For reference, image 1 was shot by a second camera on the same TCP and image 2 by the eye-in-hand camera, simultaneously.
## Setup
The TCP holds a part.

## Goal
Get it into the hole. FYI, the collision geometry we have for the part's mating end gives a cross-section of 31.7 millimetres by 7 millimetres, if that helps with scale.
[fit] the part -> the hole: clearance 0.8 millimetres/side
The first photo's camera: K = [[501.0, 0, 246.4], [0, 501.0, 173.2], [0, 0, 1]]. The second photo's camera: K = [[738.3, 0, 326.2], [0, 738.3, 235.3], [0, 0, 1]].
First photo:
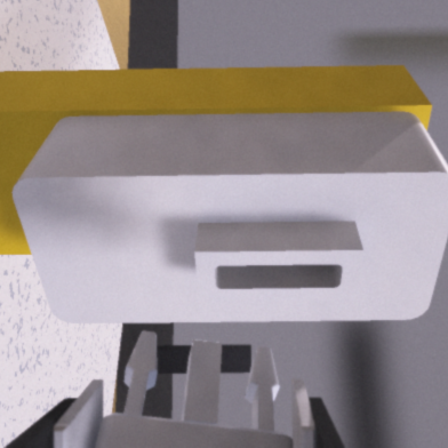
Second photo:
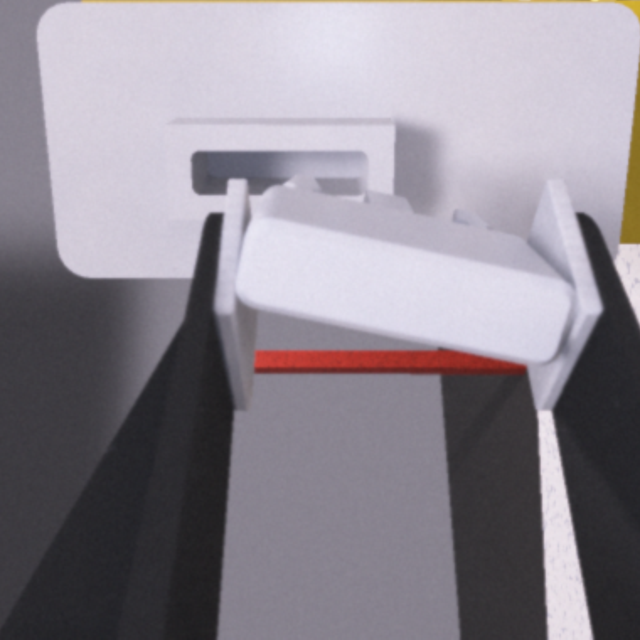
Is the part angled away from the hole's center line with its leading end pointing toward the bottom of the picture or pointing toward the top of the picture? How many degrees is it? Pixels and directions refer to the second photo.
0.9 degrees down
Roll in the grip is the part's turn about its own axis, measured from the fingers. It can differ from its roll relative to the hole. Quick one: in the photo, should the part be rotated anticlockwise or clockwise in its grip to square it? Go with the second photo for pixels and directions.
It should be rotated anticlockwise in its grip.
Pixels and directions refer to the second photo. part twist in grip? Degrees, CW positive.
+12.5°
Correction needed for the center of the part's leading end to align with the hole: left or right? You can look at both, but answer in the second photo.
Left
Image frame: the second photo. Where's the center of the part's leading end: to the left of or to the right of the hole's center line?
Right
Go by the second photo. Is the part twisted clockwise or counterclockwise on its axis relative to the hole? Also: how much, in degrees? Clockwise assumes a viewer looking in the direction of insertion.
12.5 degrees clockwise
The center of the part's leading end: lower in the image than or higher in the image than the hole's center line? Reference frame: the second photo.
Lower
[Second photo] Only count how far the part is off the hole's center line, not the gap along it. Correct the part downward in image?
No
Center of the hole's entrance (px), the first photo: x=278, y=276
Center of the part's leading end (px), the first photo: x=205, y=349
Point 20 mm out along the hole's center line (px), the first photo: x=282, y=339
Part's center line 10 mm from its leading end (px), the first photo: x=201, y=391
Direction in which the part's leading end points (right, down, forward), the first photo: [0.01, -0.56, 0.83]
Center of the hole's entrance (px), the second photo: x=279, y=173
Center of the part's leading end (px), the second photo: x=380, y=214
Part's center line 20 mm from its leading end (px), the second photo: x=391, y=247
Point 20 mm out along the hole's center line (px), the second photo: x=271, y=195
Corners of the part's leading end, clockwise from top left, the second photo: x=296, y=173, x=474, y=212, x=462, y=254, x=286, y=216
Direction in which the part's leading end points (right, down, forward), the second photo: [0.00, -0.24, 0.97]
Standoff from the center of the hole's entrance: 24.0 mm
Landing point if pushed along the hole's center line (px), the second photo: x=372, y=184
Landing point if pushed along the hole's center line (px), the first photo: x=211, y=271
